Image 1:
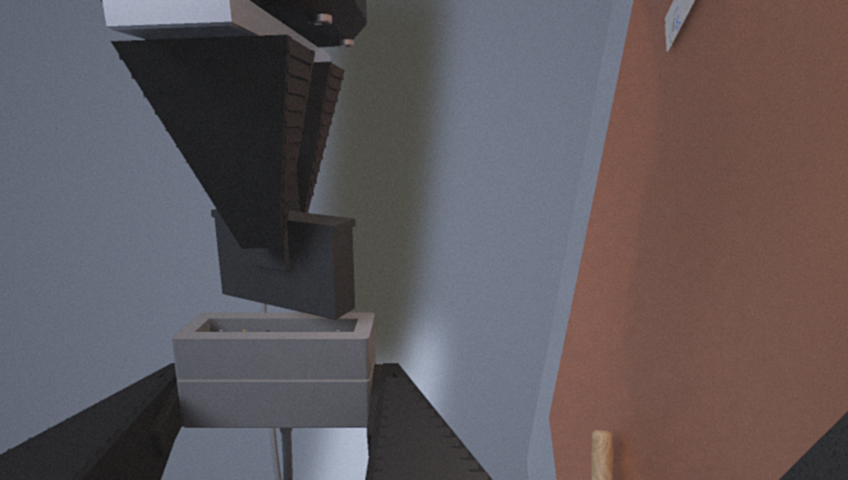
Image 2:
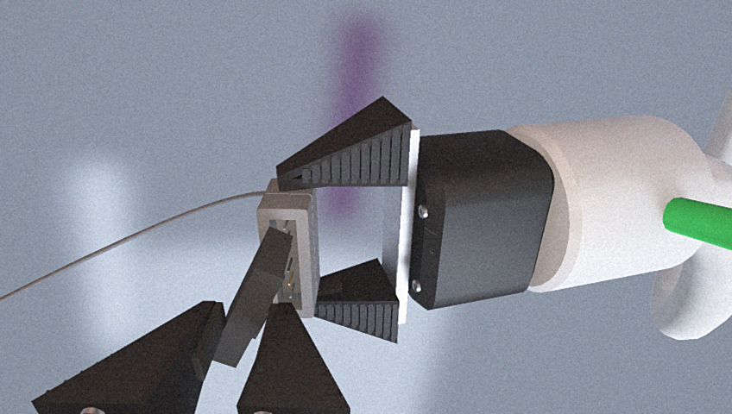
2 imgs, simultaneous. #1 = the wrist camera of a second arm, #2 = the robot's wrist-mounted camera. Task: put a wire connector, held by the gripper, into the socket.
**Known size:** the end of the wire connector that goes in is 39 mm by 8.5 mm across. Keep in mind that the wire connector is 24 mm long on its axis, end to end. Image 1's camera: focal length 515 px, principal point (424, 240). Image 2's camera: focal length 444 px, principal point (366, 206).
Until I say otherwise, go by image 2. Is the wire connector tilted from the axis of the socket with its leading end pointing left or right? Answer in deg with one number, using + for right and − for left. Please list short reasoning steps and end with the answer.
Leading end at (259, 272)
20 mm back along its center line: (247, 312)
If it were straight, that would be at (245, 312)
The difference has a component of 1.8 px right
At about 3.27 px/mm, that's 1.8 / 3.27 = 0.6 mm
Its tail end leans asin(0.6 / 20) = 2° that way, so its leading end points left
Answer: -2
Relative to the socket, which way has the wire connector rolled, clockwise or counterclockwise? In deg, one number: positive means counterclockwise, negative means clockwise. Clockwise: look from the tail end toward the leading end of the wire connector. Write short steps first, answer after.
Across its leading end, its midline runs from (248, 268) to (271, 277)
Matched to the socket, that would run from (247, 272) to (272, 272)
So it's rolled about 27° clockwise
Answer: -27
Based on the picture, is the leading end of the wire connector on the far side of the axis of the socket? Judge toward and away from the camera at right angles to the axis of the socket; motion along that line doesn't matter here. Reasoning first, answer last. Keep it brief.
Image 2: leading end at (259, 272), socket at (286, 267)
Image 1: leading end at (286, 301), socket at (279, 324)
Let g be the gap along the axis, d the offset away from image 2's camera, and s the offset to the right in image 2
s ≈ -8.3 mm
In image 2 it looks 4.1 mm out along the axis: 0.62 g + 0.79 d + 0.03 s = 4.1
In image 1 it looks 6.0 mm out along the axis: 0.93 g + 0.22 d - 0.3 s = 6.0
Solving: g = 3.0 mm, d = 3.1 mm
Answer: Yes
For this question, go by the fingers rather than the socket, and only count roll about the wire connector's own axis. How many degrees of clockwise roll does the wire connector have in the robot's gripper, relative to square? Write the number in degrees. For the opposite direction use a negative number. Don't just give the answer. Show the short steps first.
Across its leading end, its midline runs from (248, 268) to (271, 277)
Square in the fingers, that would run from (247, 272) to (272, 272)
So it's rolled about 27° clockwise
Answer: 27
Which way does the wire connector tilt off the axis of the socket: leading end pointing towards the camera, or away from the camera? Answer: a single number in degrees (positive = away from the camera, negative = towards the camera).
1
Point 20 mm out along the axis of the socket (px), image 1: (273, 249)
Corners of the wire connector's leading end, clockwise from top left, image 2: (269, 225), (293, 235), (251, 314), (229, 306)
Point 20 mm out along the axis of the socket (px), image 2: (276, 305)
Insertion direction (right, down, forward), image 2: [0.01, -0.48, 0.88]
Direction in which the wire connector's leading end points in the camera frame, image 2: [-0.02, -0.48, 0.88]
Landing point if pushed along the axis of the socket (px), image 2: (261, 267)
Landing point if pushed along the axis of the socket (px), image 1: (287, 312)
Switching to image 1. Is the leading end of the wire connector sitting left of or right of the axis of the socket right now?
Right
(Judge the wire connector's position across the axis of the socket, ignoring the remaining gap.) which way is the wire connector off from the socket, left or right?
right
